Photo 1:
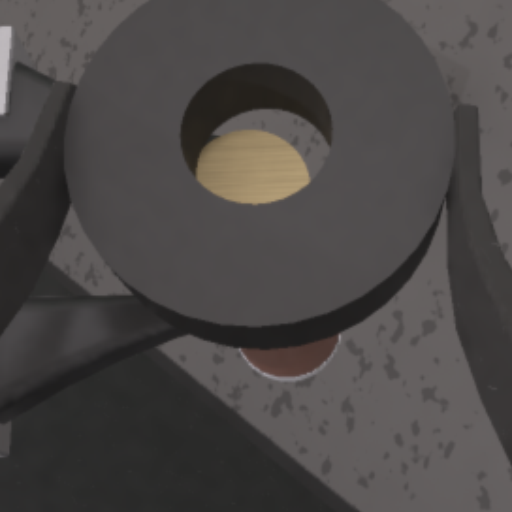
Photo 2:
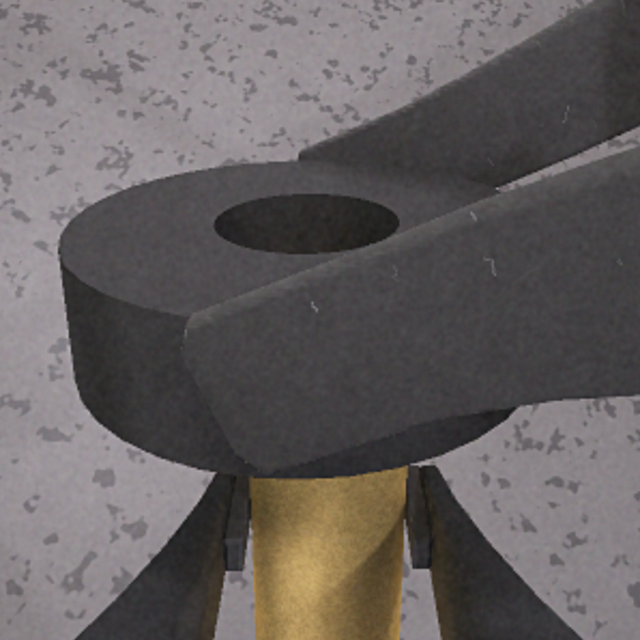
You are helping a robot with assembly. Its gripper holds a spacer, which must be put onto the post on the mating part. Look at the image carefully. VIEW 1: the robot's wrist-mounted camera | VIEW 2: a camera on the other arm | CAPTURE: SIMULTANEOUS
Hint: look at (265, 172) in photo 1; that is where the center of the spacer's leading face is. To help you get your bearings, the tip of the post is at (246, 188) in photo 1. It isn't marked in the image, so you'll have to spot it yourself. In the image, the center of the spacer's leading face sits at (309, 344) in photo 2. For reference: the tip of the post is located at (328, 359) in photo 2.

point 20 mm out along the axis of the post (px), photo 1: (231, 139)
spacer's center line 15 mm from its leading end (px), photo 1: (256, 133)
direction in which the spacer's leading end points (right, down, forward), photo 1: [0.10, 0.40, 0.91]
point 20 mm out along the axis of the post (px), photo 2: (329, 197)
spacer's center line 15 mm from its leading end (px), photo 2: (307, 227)
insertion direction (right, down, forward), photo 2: [-0.02, 0.94, 0.35]
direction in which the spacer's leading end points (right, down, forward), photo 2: [0.00, 0.94, 0.34]
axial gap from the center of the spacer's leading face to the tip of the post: 0.5 mm
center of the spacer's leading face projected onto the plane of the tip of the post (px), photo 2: (309, 347)
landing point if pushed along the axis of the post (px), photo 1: (265, 173)
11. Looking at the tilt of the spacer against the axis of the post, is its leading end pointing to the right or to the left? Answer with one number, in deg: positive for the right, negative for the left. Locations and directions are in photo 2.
+1
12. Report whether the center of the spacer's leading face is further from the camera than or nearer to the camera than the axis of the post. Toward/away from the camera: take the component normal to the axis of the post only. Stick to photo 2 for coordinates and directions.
further
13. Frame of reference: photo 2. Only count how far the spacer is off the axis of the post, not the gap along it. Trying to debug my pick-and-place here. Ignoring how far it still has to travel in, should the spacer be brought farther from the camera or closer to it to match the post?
Closer
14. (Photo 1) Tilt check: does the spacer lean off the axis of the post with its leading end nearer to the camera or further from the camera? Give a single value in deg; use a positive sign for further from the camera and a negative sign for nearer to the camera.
-1
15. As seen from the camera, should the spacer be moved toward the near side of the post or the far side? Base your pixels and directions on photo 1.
near
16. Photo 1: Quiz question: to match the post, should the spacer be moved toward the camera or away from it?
Toward it
